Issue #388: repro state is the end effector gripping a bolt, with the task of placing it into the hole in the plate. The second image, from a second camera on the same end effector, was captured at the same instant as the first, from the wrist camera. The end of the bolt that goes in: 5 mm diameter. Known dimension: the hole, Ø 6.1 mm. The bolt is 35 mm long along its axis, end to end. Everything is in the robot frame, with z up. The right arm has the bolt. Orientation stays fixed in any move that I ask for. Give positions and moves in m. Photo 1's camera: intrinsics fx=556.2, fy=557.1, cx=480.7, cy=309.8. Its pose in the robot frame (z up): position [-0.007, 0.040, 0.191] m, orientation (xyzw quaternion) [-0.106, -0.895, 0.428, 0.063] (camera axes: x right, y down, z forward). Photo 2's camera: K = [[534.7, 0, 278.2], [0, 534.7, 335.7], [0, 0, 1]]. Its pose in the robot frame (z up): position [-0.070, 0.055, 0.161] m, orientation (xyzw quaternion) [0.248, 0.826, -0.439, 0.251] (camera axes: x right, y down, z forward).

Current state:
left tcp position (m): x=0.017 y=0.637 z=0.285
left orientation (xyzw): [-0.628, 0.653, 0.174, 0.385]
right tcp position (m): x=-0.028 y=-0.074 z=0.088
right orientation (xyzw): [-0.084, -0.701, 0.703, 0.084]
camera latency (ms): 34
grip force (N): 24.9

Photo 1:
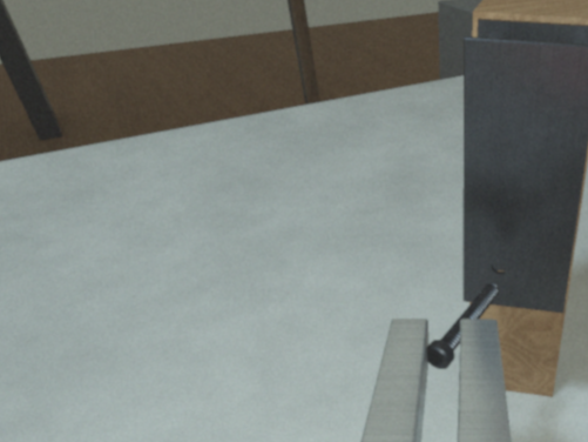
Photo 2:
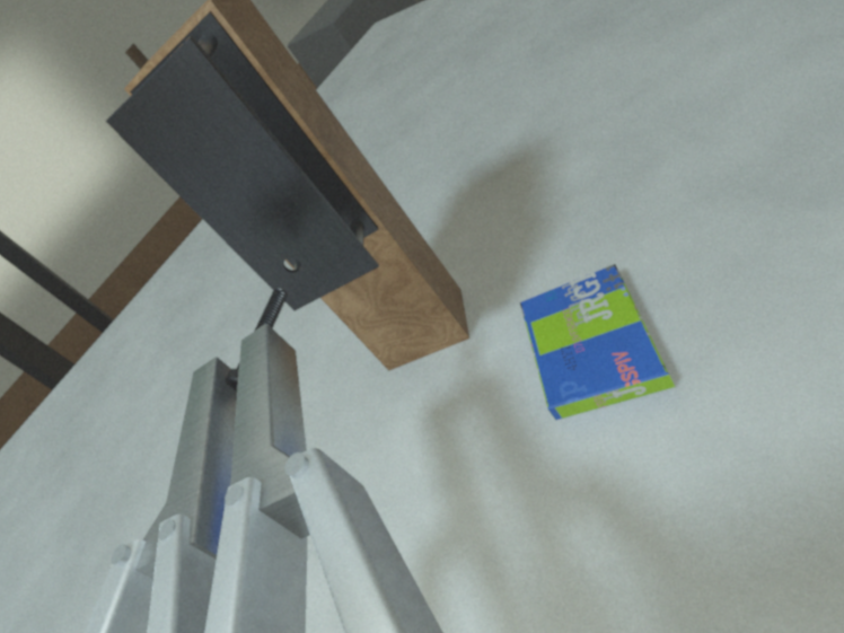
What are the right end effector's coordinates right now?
x=-0.028 y=-0.074 z=0.088

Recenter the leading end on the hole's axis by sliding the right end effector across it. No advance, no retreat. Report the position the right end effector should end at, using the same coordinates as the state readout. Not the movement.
x=-0.028 y=-0.074 z=0.085

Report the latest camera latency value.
34 ms
